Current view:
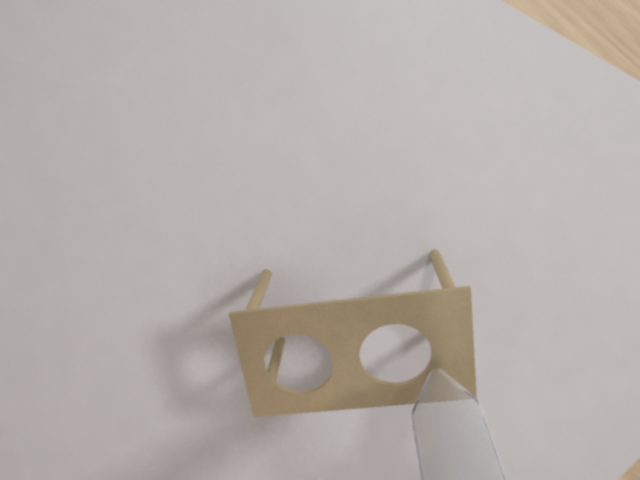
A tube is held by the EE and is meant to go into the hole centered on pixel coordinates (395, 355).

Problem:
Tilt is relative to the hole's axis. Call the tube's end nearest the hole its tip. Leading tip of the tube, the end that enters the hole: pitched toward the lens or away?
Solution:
Toward the lens
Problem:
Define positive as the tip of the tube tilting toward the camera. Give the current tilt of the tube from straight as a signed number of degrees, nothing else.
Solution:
3
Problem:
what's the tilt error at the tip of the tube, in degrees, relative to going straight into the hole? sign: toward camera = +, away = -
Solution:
+3°
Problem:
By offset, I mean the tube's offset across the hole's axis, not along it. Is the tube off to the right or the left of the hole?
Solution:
It's off to the right.
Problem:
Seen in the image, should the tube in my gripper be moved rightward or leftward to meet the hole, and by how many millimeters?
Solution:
Leftward, 13 mm
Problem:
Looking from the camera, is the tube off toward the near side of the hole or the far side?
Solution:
Far side
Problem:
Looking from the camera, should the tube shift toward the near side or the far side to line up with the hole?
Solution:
Near side
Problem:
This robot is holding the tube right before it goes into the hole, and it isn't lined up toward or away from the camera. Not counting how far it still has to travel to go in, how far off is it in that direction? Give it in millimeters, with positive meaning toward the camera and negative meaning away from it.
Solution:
-9 mm
